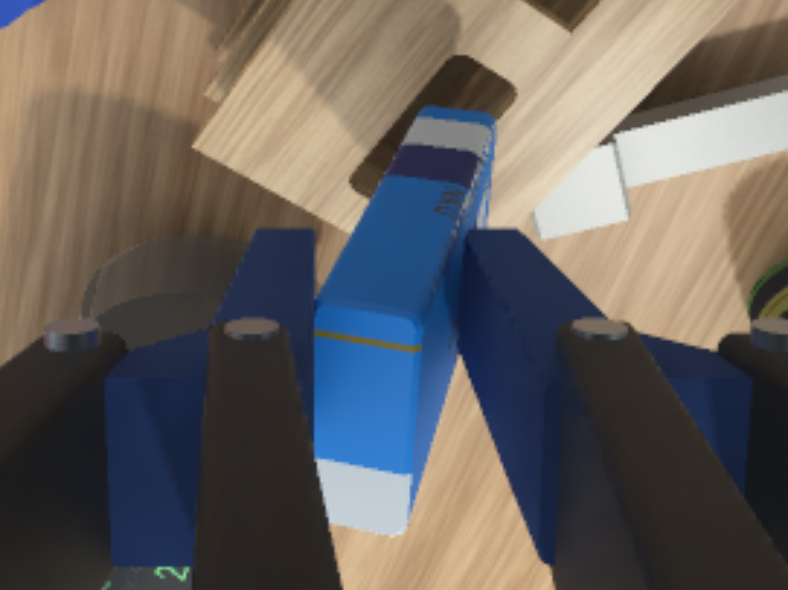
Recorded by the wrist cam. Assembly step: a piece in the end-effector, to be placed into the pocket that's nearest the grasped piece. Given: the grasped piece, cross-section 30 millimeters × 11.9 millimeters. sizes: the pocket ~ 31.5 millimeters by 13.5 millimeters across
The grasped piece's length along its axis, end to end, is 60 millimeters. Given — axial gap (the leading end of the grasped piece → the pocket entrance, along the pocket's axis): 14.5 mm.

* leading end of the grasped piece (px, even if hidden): (450, 198)
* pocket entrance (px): (430, 139)
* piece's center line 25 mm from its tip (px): (420, 274)
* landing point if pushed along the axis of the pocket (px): (445, 147)

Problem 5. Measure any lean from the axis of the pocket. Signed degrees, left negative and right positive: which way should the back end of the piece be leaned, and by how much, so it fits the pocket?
+12°

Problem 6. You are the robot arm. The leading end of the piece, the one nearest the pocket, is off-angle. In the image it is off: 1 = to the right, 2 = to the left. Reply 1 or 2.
1

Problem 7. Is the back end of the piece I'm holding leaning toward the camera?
Yes.

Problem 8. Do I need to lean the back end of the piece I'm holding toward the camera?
No.

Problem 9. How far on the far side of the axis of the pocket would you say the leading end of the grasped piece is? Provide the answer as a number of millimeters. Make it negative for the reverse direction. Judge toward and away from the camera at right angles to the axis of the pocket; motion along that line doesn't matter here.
1.9

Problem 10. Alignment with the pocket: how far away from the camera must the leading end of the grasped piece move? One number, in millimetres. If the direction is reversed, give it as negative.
-1.9

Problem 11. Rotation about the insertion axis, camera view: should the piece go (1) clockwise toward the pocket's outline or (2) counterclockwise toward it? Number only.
1

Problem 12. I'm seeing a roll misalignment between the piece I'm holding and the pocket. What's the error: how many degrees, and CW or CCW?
34° CCW

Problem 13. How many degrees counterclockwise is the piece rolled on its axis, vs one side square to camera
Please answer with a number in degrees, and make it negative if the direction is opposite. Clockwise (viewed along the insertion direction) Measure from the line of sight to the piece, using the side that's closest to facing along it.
15
